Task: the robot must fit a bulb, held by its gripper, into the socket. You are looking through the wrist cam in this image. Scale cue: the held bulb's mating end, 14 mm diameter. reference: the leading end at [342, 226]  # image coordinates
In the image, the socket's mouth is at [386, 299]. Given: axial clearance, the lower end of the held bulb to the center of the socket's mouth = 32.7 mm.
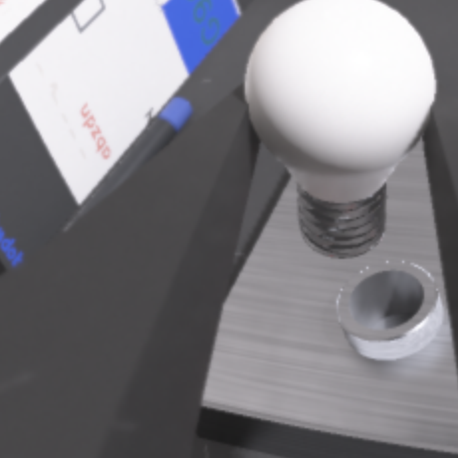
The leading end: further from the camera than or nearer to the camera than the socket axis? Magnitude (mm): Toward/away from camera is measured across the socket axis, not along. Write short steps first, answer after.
Leading end at [342, 226], socket at [386, 299]
Gap along the axis ≈ 32.7 mm
Pushed straight in, it lands at [385, 344]
Its miss has a component of 42.1 px nearer to the camera
Scale that way ≈ 4.1 px/mm
Offset = 42.1 / 4.1 = 10.3 mm
Answer: Nearer, 10.3 mm
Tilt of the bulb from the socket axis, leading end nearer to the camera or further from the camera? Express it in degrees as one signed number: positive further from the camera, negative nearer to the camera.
7
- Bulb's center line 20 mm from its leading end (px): [340, 139]
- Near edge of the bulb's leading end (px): [352, 259]
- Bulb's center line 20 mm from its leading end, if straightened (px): [309, 135]
